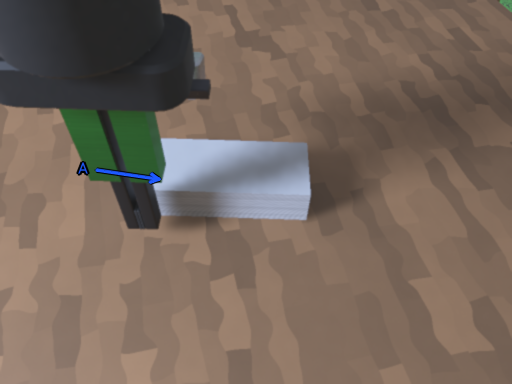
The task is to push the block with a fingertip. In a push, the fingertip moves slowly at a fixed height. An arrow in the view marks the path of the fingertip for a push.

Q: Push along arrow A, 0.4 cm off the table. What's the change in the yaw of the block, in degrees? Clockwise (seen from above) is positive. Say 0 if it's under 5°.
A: 0
